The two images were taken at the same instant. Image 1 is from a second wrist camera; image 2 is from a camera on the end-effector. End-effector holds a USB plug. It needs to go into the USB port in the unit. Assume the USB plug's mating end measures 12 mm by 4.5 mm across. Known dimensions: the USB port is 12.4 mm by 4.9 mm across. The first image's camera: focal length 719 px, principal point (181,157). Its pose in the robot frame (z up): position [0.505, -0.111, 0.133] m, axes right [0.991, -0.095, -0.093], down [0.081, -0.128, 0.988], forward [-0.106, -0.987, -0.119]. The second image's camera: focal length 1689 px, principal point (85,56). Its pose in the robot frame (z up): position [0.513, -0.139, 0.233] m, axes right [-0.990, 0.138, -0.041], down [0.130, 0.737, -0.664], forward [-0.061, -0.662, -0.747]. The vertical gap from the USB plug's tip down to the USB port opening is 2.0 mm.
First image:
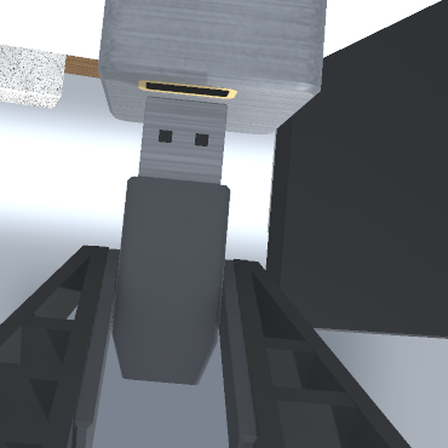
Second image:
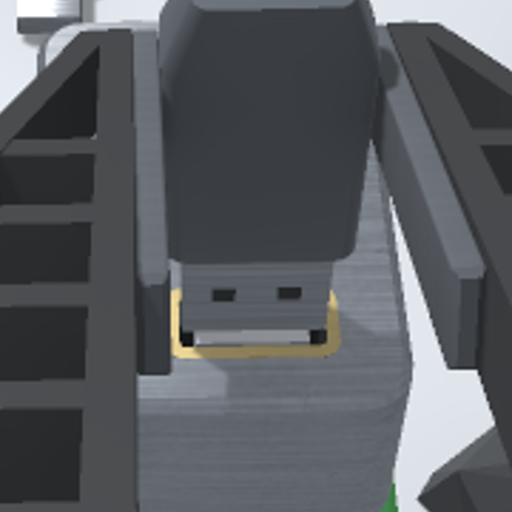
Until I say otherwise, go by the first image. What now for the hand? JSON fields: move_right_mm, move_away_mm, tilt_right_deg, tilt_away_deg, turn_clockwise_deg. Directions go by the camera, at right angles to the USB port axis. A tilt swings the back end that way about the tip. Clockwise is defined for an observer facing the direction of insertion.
{"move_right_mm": -0.1, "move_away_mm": 0.0, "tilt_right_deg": 0, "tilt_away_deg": 0, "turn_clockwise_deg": 0}

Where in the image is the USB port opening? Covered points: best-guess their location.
(187,89)

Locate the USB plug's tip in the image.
(186,102)

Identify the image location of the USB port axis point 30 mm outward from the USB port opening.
(167,292)

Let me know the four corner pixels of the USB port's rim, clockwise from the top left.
(145,81), (230,90), (226,97), (145,88)

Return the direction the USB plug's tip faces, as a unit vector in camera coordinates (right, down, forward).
[0.09, -0.99, 0.12]

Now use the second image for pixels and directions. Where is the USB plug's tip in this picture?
(252,309)

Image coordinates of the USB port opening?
(252,321)

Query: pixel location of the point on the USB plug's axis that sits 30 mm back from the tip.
(266,76)

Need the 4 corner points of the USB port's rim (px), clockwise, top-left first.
(178,298), (322,296), (327,345), (180,347)

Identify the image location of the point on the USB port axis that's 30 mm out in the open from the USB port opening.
(265,92)

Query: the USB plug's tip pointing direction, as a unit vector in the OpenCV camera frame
[0.04, 0.66, 0.75]

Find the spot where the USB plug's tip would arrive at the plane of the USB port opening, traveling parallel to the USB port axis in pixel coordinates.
(251,322)

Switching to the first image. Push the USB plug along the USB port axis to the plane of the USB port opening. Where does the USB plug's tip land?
(187,89)
